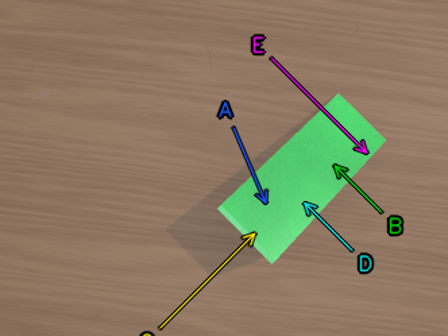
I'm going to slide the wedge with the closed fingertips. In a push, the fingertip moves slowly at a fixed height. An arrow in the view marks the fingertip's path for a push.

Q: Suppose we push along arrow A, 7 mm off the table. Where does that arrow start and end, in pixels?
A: From [233, 127] to [265, 202]

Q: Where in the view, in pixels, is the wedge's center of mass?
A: [290, 189]

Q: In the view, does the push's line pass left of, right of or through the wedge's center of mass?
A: Left of it

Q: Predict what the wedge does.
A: It slides, and turns counterclockwise by about 25° (seen from above).
